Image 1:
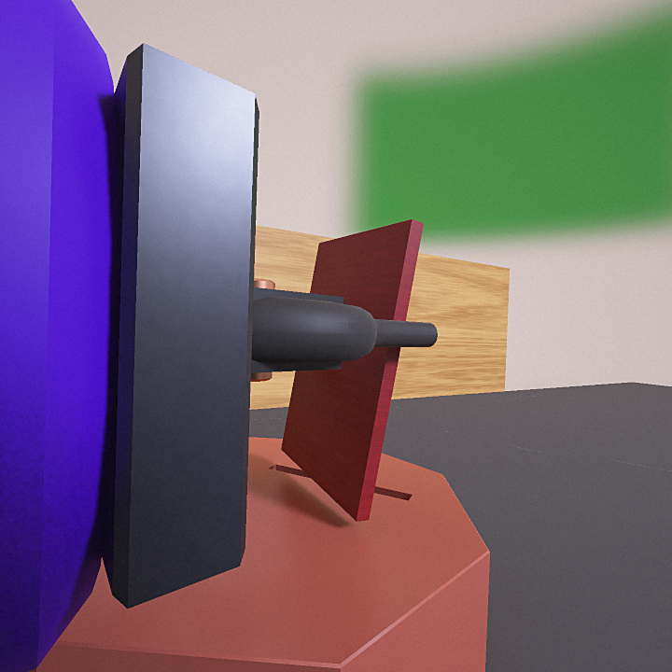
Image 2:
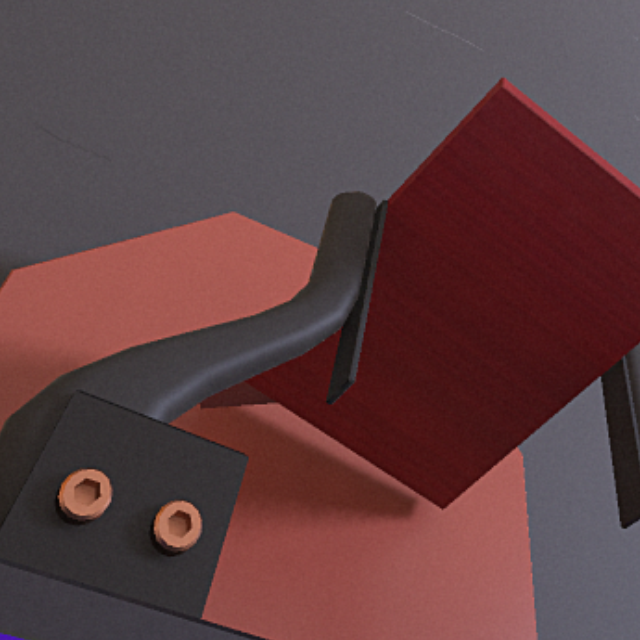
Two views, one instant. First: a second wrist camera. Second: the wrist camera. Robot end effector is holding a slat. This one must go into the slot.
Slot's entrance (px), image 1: [335, 480]
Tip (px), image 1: [317, 479]
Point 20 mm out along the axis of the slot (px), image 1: [337, 414]
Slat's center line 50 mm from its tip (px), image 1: [349, 300]
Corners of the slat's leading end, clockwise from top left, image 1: [280, 449], [290, 450], [368, 520], [356, 522]
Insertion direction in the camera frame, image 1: [-0.04, 1.00, 0.01]
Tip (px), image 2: [342, 436]
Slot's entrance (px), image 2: [321, 388]
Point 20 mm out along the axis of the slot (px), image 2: [377, 329]
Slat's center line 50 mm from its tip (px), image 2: [534, 254]
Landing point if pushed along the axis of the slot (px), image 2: [331, 447]
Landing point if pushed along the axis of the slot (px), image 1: [316, 493]

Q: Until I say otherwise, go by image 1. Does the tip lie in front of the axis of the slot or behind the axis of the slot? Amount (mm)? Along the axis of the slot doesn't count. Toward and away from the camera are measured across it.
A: In front, 9 mm

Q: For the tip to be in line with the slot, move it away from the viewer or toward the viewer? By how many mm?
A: Away, 9 mm

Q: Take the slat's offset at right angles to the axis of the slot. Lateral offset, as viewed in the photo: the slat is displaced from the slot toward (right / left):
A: Left

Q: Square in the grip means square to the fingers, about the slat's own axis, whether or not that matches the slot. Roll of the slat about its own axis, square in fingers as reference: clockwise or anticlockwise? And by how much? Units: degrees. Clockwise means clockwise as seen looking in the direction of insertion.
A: Clockwise, 8°

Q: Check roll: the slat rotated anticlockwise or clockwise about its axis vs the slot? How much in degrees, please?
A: Clockwise, 34°

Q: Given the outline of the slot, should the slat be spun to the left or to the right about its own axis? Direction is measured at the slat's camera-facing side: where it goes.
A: Right

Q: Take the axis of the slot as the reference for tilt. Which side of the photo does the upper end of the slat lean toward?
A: The right.

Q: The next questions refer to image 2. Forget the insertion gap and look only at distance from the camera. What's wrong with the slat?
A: Too close to the camera.
